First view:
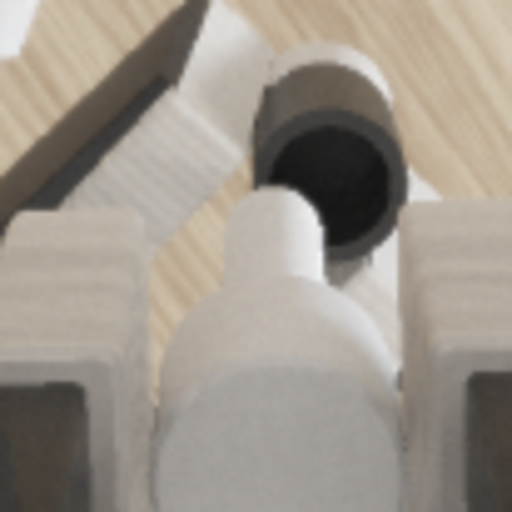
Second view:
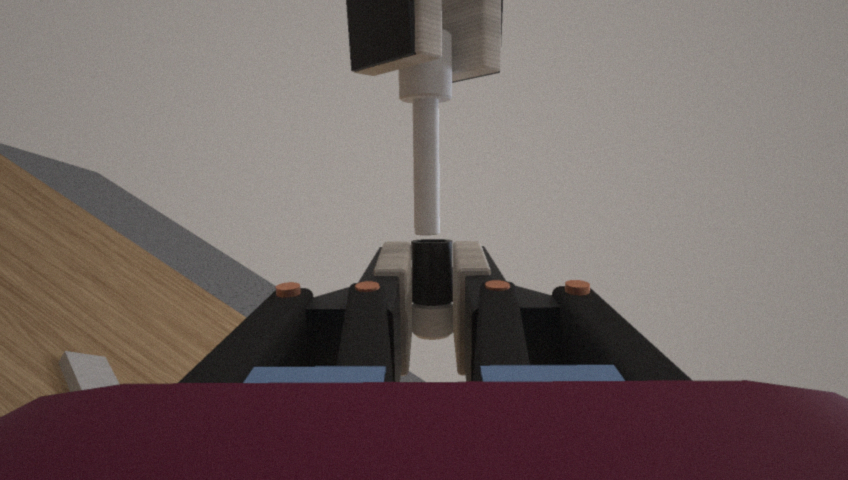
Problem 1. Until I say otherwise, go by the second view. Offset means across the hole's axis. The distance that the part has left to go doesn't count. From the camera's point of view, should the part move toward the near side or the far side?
Toward the far side.

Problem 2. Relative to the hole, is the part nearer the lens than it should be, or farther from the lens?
Nearer

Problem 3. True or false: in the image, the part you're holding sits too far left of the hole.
True

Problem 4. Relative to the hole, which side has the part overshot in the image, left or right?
Left
